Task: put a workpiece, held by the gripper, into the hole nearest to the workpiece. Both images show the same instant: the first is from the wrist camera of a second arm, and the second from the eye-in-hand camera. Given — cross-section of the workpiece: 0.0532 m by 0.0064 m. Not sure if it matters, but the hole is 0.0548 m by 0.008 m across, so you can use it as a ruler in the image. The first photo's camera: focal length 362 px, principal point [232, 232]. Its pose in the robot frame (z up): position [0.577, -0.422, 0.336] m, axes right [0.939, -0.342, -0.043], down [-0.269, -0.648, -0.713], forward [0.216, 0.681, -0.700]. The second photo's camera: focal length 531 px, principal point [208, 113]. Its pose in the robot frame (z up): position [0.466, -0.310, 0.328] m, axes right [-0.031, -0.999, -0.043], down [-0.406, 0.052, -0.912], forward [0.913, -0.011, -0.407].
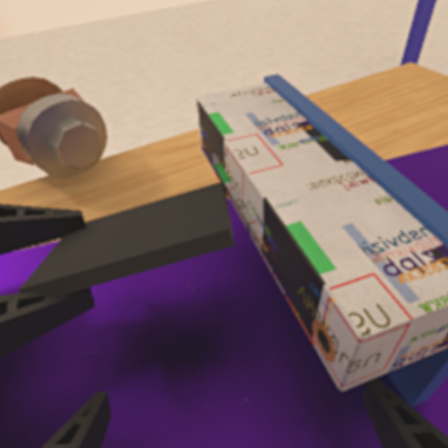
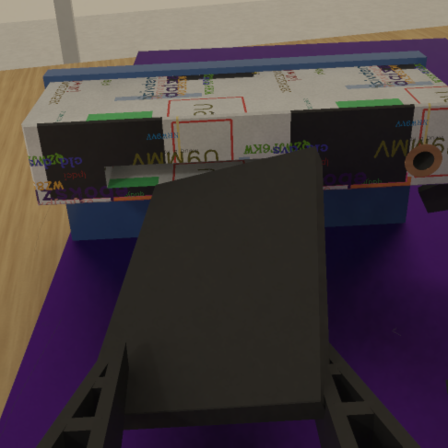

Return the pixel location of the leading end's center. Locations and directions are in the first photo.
[227, 208]

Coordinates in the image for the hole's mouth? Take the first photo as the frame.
[232, 189]

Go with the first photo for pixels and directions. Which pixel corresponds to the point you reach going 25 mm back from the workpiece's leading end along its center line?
[166, 226]

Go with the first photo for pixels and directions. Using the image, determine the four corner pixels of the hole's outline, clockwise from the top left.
[212, 149], [257, 223], [257, 238], [213, 164]

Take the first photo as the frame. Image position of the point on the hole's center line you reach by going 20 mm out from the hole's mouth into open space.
[187, 201]

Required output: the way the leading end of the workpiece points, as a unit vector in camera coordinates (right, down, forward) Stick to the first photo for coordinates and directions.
[0.96, -0.28, -0.05]

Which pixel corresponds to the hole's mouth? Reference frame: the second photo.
[190, 173]

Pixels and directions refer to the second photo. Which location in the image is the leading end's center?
[235, 173]

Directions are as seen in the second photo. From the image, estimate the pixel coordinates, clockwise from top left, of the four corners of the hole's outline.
[104, 166], [275, 157], [275, 179], [107, 188]

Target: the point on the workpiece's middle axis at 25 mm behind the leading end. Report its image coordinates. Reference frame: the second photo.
[225, 235]

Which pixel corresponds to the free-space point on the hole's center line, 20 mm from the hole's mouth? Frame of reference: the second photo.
[190, 208]

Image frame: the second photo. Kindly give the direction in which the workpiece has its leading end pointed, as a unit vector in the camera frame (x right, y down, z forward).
[0.15, -0.58, 0.80]

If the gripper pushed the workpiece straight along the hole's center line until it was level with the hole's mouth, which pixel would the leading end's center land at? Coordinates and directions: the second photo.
[233, 162]

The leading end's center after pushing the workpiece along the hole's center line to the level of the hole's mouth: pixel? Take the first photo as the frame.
[244, 203]

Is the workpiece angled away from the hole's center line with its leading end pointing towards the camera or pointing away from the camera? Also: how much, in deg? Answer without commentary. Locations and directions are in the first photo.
15° towards

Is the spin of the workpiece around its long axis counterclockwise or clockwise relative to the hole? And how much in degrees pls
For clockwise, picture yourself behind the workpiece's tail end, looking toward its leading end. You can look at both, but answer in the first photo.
21° counterclockwise

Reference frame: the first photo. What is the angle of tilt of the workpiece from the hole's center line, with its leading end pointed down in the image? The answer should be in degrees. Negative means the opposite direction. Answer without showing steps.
-2

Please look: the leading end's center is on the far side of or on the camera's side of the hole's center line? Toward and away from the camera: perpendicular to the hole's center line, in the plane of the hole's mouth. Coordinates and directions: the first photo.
camera's side

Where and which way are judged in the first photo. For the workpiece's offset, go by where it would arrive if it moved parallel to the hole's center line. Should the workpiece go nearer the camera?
No

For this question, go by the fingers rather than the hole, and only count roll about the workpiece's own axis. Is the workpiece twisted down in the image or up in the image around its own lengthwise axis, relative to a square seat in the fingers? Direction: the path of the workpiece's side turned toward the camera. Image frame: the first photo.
up

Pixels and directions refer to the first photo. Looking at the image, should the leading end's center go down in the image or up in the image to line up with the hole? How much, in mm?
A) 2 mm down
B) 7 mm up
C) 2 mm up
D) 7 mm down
B
